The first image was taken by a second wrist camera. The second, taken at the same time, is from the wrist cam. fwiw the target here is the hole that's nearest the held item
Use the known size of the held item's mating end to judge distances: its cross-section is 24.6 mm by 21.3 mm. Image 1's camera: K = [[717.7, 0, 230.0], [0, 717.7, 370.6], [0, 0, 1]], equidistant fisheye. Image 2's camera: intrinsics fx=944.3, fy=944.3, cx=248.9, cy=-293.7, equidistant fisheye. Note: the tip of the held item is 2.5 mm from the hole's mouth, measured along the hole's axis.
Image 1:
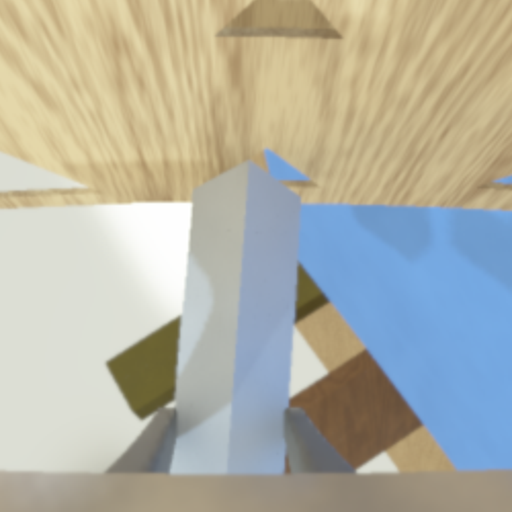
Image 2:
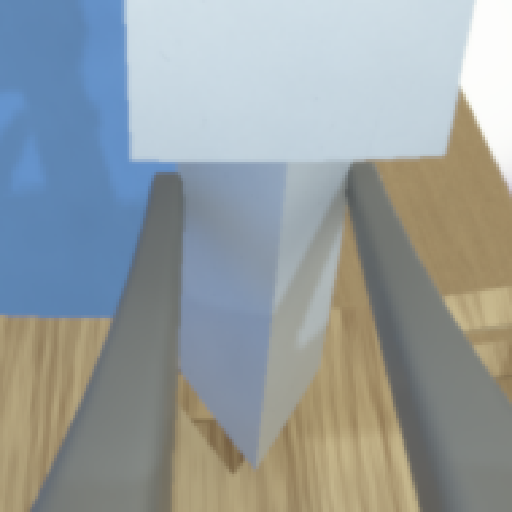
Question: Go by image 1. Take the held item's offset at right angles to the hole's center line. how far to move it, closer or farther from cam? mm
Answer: farther, 1.9 mm

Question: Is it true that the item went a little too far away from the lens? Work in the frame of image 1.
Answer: No

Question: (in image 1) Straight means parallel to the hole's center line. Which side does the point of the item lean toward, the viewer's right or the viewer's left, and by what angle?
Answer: The viewer's right, 4°
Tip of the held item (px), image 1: [247, 183]
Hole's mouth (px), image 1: [264, 175]
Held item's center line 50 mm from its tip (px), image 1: [230, 416]
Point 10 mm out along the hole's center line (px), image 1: [264, 218]
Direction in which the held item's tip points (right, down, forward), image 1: [0.07, -0.99, 0.07]
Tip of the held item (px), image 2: [251, 402]
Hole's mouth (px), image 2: [230, 401]
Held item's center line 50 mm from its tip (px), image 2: [266, 225]
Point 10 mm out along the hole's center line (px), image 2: [227, 374]
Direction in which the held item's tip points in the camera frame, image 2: [-0.04, 0.95, 0.30]
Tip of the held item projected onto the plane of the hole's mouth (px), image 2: [251, 408]
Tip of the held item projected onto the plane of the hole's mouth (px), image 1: [247, 172]

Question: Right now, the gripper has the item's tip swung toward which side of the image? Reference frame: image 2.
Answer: Left

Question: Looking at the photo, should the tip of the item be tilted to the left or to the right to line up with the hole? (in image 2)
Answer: To the right.
